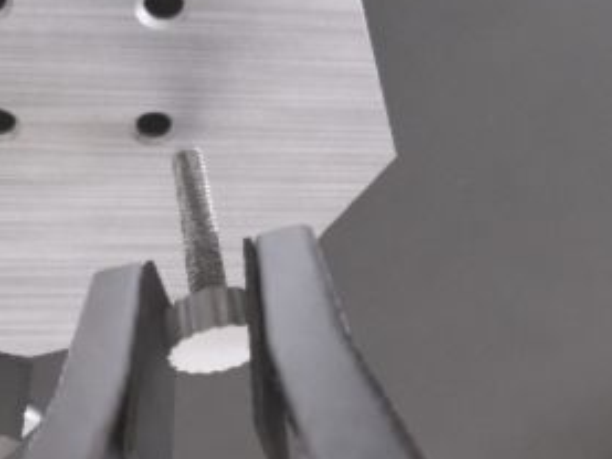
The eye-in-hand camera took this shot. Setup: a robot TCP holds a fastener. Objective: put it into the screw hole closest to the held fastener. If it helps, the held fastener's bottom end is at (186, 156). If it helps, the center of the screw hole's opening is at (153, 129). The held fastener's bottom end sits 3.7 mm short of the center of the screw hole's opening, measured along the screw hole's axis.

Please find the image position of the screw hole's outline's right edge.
(172, 128)

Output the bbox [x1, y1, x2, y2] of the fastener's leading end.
[170, 145, 202, 166]

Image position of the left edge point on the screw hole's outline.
(135, 129)

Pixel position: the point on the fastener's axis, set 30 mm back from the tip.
(215, 333)

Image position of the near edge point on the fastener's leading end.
(186, 146)

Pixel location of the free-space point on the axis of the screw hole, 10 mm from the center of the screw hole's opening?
(153, 175)

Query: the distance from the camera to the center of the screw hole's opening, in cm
12.8 cm

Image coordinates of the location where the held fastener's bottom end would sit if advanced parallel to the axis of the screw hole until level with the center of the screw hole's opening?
(186, 140)

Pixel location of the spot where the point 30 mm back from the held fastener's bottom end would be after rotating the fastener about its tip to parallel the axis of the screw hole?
(194, 327)

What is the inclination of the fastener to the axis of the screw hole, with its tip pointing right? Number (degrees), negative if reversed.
-6

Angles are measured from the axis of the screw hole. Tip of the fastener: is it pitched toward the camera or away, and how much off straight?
Toward, 5°

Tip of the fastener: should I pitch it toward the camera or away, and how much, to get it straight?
Away, 5°

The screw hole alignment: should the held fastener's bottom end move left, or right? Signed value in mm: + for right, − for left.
-5.8

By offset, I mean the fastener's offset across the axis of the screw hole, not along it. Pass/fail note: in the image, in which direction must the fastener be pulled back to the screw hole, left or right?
Left

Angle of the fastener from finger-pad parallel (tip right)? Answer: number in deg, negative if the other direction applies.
-4

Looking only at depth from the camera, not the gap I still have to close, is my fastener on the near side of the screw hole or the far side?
It's on the far side.

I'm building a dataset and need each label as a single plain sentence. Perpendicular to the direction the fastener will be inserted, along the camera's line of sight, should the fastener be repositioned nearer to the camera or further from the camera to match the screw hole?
It should be repositioned nearer to the camera.
